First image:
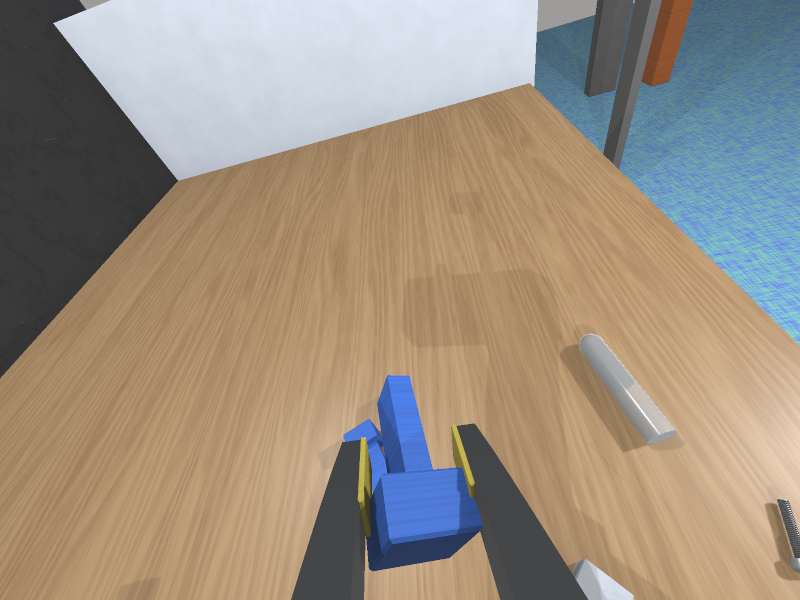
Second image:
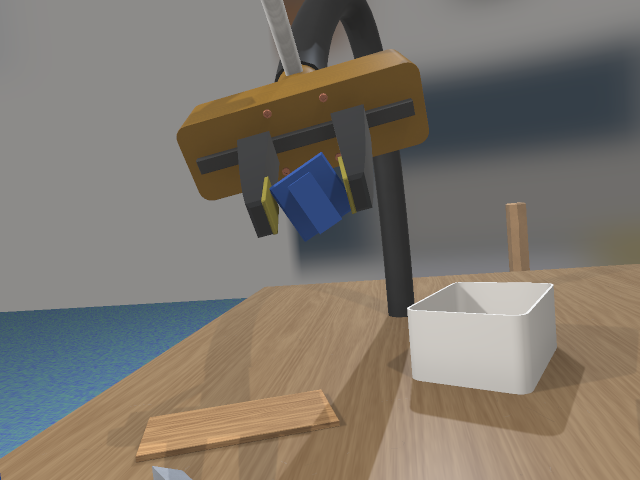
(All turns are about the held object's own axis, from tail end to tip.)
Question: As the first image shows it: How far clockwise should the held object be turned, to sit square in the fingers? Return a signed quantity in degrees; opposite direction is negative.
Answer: -19
